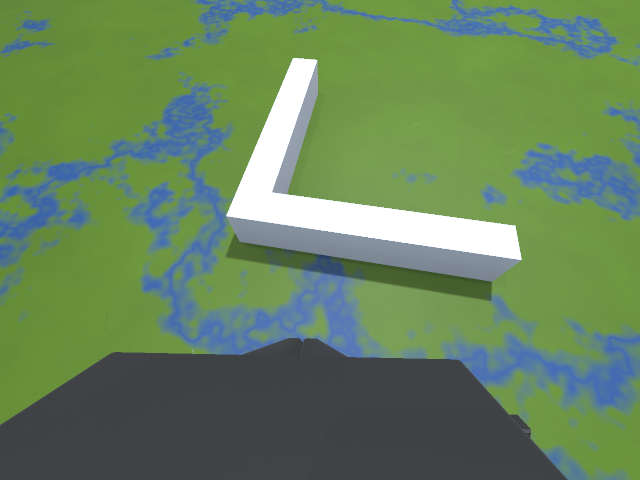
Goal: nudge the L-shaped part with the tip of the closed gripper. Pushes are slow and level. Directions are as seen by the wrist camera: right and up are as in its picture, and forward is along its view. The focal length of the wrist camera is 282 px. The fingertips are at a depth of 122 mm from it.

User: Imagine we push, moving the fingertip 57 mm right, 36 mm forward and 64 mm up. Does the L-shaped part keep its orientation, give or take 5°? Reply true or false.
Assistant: false
